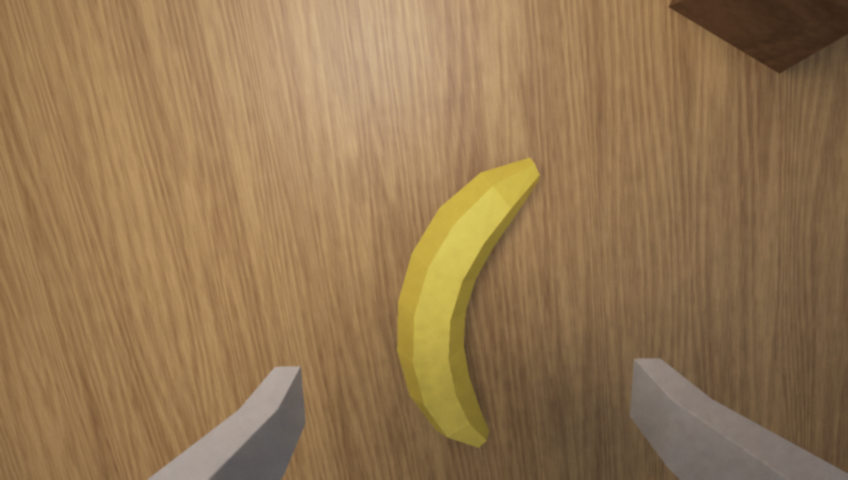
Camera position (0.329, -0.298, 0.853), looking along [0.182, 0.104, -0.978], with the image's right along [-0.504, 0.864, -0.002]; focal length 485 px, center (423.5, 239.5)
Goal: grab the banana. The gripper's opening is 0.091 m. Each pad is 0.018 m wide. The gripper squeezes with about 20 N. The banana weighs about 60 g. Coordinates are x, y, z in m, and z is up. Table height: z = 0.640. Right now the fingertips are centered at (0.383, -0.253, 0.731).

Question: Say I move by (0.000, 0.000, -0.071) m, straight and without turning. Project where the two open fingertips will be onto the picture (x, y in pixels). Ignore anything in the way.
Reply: (344, 307) and (561, 302)

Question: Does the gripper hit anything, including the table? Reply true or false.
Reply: false

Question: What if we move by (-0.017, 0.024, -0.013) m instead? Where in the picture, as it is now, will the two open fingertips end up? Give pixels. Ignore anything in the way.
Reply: (410, 365) and (712, 359)

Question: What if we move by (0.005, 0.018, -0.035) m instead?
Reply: (366, 376) and (624, 371)

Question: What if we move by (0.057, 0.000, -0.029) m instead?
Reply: (249, 479) and (504, 473)

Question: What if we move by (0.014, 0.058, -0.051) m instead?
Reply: (448, 423) and (677, 418)

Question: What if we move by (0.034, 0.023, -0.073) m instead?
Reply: (355, 393) and (560, 388)

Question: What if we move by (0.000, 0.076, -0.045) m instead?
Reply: (508, 425) and (745, 420)

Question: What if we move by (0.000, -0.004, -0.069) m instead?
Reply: (335, 304) and (554, 299)
